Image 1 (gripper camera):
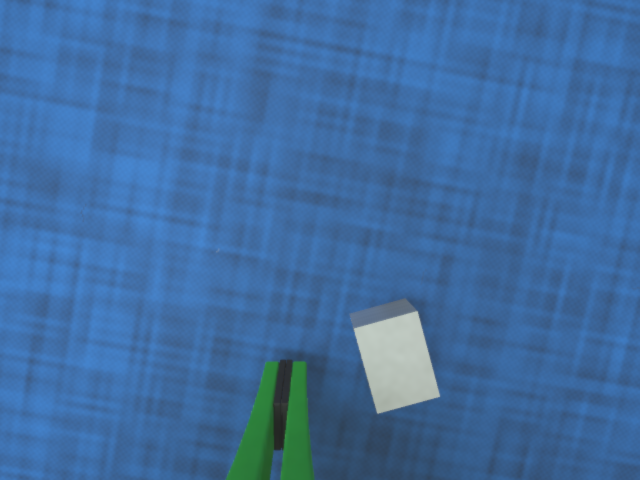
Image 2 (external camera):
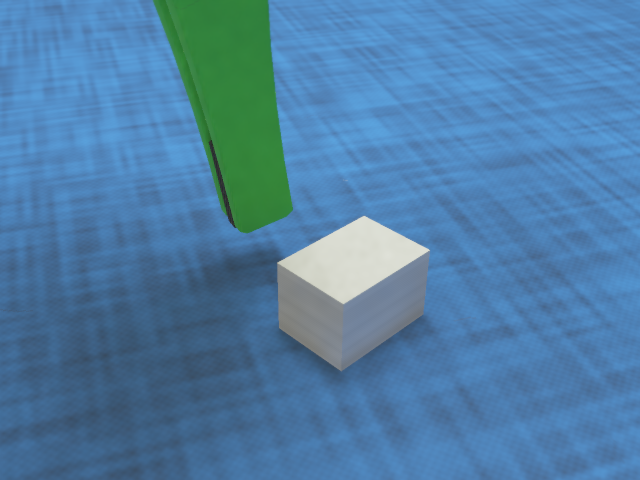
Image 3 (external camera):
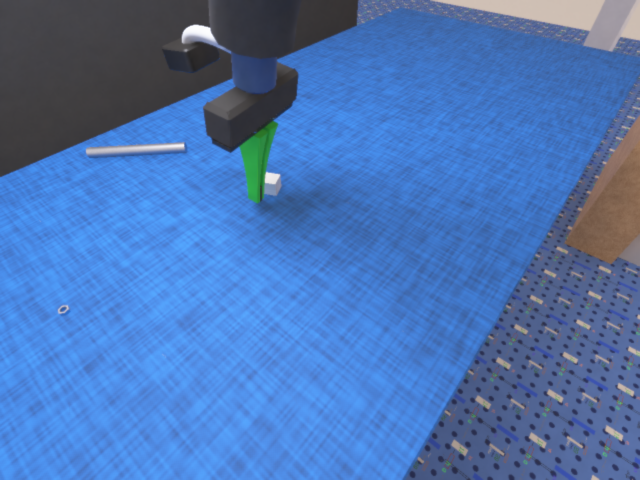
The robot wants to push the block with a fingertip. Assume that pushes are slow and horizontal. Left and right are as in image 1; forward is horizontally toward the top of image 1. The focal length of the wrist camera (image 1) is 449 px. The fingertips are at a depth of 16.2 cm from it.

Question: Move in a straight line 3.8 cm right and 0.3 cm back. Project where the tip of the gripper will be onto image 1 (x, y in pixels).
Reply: (391, 388)

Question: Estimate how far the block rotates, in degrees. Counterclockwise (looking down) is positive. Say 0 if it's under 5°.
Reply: 36
